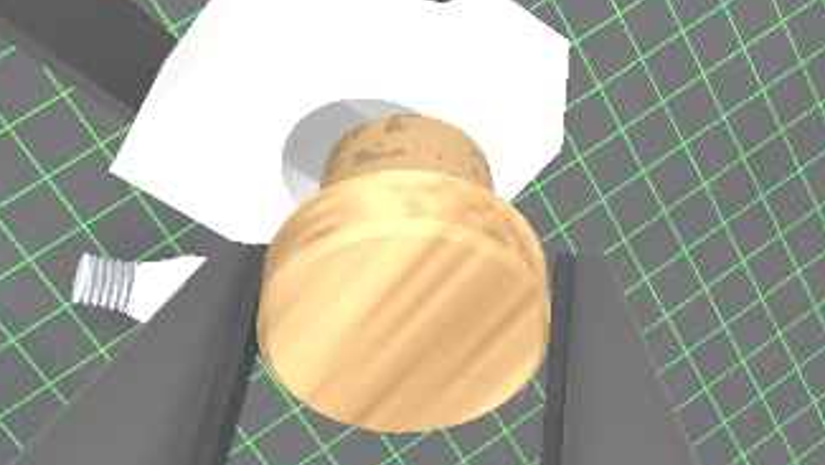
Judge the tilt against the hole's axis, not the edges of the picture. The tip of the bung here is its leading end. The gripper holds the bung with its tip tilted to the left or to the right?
The tip is tilted to the left.
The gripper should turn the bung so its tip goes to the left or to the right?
So the tip goes to the right.
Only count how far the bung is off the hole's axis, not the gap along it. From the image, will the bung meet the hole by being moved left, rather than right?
Yes
